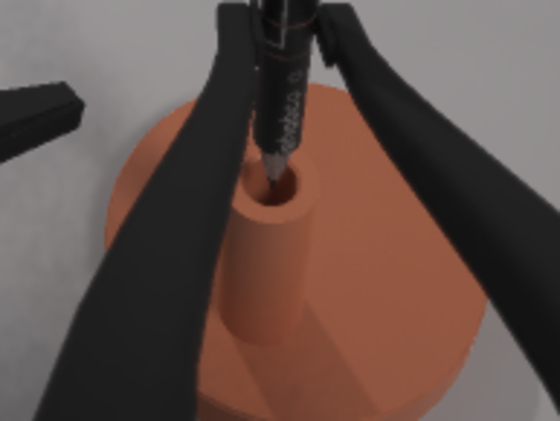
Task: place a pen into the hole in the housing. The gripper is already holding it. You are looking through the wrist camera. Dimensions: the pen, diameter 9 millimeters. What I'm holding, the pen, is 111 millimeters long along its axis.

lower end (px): (272, 186)
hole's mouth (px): (270, 179)
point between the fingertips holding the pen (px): (283, 11)
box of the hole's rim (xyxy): [242, 156, 298, 203]
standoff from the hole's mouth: 3.6 mm
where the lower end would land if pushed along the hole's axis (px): (271, 198)
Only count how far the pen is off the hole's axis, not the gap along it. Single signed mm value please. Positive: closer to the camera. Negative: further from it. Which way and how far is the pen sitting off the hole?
4.2
